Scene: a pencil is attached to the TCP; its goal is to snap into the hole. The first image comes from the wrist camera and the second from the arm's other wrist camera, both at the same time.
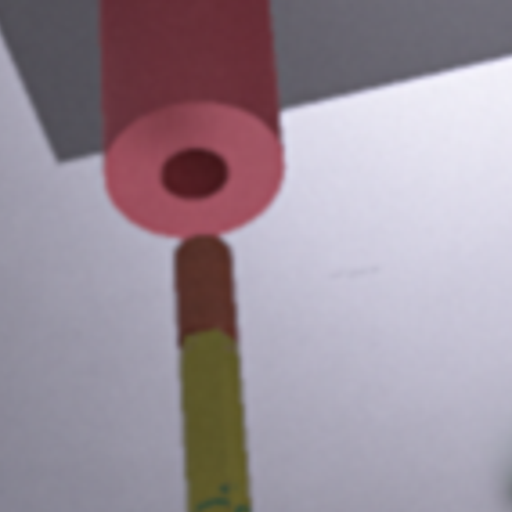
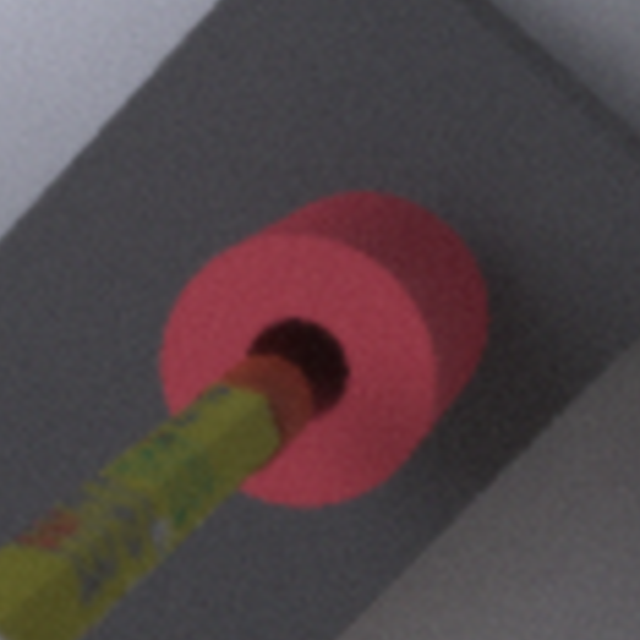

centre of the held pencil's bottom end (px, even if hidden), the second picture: (268, 399)
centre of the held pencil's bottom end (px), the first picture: (202, 249)
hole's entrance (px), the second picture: (296, 370)
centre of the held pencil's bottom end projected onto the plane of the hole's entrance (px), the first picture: (197, 172)
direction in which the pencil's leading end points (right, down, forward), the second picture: [0.36, -0.01, 0.93]
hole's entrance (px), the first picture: (194, 174)
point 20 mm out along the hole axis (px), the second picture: (250, 409)
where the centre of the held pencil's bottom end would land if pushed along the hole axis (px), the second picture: (295, 376)
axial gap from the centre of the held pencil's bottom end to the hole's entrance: 12.0 mm
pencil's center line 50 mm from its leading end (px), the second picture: (120, 526)
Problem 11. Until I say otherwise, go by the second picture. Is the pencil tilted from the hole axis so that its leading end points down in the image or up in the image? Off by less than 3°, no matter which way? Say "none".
none
